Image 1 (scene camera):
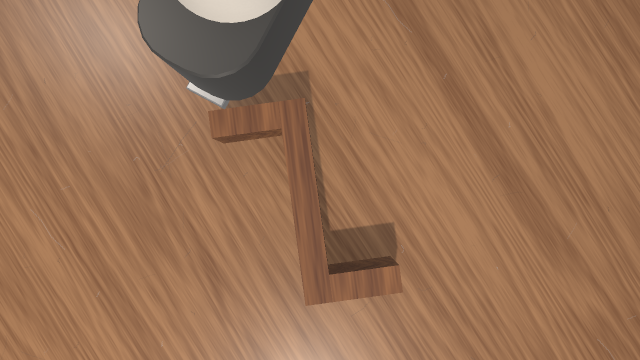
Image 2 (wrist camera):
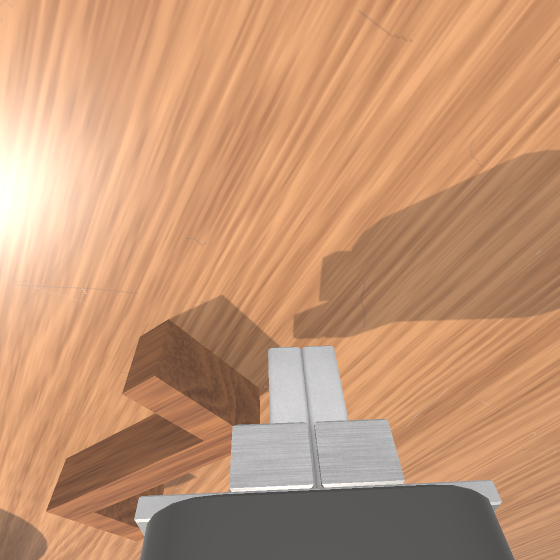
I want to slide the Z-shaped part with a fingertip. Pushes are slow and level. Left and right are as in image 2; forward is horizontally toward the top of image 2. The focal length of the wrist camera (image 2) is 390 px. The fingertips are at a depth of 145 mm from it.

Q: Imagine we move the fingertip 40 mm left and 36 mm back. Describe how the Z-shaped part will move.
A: It slides along with almost no turn.
